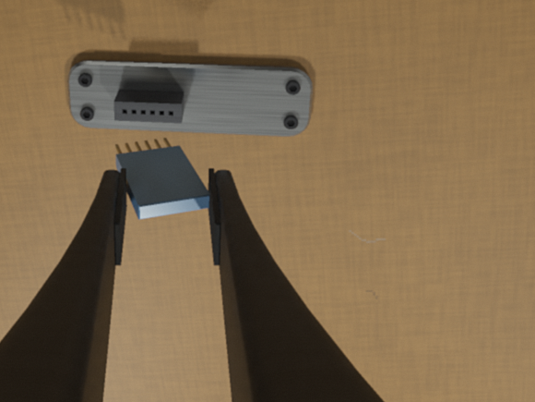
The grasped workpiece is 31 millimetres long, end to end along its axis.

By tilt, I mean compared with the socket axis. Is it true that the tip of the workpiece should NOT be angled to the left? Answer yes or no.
yes
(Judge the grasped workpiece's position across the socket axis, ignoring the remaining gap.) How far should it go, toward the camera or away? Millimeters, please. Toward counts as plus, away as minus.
+2.4 mm
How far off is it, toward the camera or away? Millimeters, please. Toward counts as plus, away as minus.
-2.4 mm
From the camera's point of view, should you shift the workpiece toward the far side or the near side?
The near side
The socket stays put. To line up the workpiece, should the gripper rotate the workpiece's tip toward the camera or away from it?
Rotate the tip 7° toward the camera.
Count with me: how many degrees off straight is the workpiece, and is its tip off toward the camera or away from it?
7 degrees, away from the camera.
